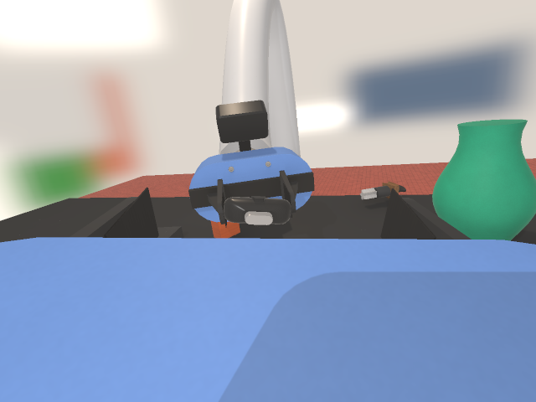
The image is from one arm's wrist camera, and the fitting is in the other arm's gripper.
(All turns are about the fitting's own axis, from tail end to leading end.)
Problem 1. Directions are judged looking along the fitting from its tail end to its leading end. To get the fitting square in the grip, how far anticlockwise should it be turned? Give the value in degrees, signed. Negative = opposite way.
-10.9

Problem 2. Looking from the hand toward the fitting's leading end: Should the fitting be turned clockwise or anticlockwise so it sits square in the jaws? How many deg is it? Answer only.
Clockwise, 10.9°

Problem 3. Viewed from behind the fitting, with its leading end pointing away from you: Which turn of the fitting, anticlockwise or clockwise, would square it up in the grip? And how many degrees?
Clockwise, 10.9°
